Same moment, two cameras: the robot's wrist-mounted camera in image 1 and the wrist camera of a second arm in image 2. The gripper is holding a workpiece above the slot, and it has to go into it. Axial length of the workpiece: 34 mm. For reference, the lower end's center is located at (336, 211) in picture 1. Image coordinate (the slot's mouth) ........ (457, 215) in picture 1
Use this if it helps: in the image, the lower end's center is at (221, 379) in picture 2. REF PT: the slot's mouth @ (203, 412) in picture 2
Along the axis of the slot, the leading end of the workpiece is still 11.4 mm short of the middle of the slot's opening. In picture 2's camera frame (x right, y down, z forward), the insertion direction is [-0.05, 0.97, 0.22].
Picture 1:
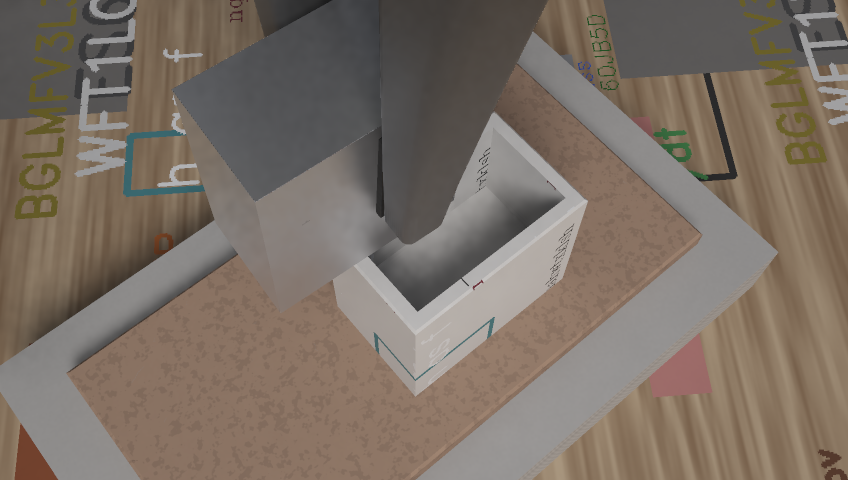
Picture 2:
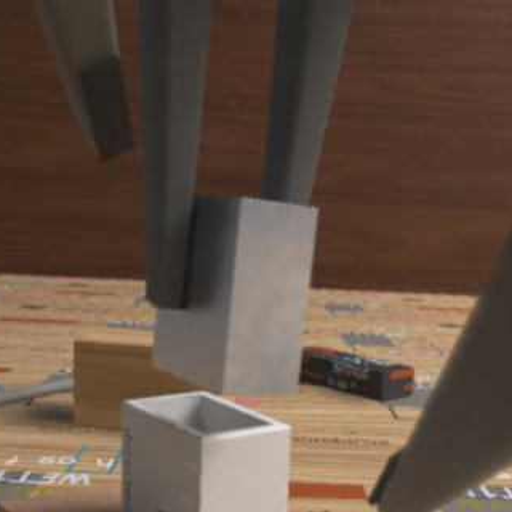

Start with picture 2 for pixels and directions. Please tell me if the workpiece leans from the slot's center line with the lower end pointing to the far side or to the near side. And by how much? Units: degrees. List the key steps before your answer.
If it were straight, the workpiece would be seen about 77° from end-on
It's seen about 80° from end-on
Its top leans 80 - 77 = 3° to the far side, so its lower end points to the near side
Final answer: near side, 3 degrees

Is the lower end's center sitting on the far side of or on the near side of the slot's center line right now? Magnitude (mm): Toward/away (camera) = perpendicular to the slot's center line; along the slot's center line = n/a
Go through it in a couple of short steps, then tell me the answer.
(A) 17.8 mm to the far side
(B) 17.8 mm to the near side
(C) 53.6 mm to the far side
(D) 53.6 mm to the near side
Picture 2: lower end at (221, 379), slot at (203, 412)
Picture 1: lower end at (336, 211), slot at (457, 215)
Let g be the gap along the axis, d the offset away from picture 2's camera, and s the offset to the right in picture 2
s ≈ 3.4 mm
In picture 2 it looks 6.4 mm out along the axis: 0.97 g + 0.26 d = 6.4
In picture 1 it looks -16.7 mm across the axis (right is positive): 0.98 d + 0.22 s = -16.7
Solving: g = 11.4 mm, d = -17.8 mm
Final answer: B

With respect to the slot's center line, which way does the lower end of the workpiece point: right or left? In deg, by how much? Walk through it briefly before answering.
Lower end at (221, 379)
30 mm back along its center line: (236, 221)
If it were straight, that would be at (225, 221)
The difference has a component of 10.7 px right
At about 5.4 px/mm, that's 10.7 / 5.4 = 2.0 mm
Its top leans asin(2.0 / 30) = 4° that way, so its lower end points left
Final answer: left, 4 degrees

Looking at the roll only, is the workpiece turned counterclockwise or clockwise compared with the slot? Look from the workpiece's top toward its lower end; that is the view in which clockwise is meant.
clockwise

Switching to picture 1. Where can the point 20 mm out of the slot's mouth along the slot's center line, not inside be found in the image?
(463, 143)

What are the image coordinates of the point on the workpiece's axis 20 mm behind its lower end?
(332, 140)

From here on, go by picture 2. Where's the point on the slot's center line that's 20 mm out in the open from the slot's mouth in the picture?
(205, 320)

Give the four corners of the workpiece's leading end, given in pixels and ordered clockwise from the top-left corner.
(151, 365), (220, 366), (296, 395), (222, 396)

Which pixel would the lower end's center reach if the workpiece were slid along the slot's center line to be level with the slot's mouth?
(219, 436)

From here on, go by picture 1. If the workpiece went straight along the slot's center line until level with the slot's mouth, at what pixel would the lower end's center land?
(342, 248)

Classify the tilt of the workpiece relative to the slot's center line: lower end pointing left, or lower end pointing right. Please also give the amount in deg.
left, 3 degrees

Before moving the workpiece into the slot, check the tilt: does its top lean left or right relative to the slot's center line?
right
